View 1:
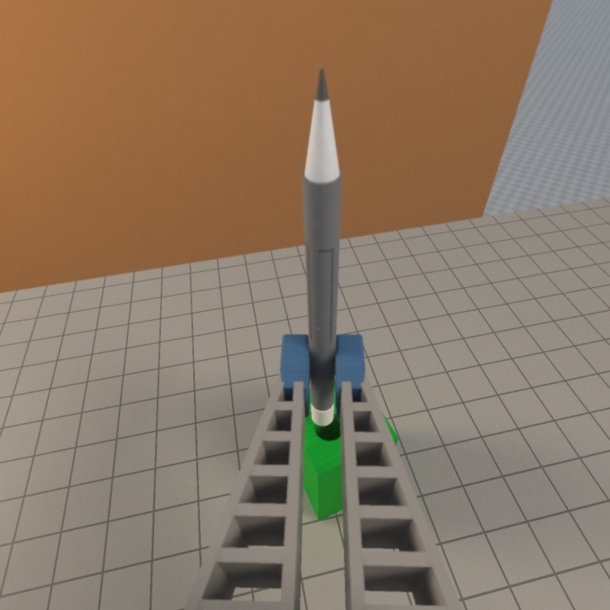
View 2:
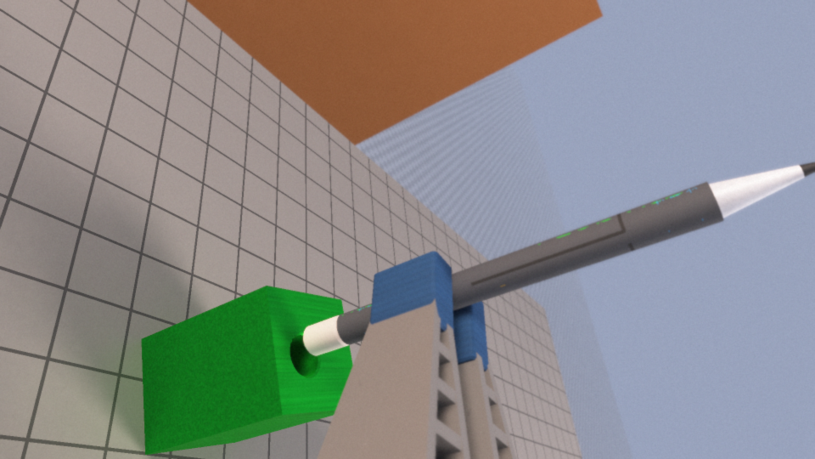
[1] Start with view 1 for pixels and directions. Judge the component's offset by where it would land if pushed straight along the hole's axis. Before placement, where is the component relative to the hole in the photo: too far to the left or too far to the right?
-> It's too far to the left.
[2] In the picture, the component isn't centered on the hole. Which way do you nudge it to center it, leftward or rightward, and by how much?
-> Rightward, 2 mm
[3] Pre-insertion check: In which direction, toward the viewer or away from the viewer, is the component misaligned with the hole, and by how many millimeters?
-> Away from the viewer, 2 mm
